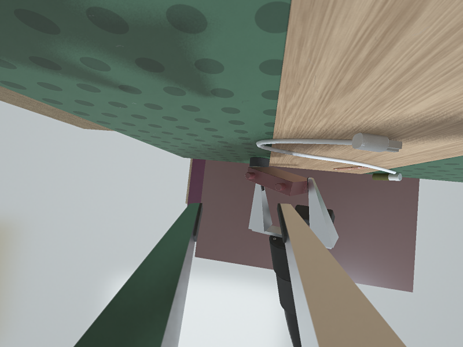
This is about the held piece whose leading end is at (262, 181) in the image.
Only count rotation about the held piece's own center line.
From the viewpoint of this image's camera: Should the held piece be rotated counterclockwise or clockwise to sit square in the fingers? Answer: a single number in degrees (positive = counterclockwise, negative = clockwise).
14
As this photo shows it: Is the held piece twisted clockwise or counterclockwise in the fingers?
Clockwise
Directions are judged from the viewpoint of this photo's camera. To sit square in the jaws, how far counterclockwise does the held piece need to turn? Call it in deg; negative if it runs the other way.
14
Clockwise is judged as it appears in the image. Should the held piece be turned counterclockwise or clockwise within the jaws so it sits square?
Counterclockwise
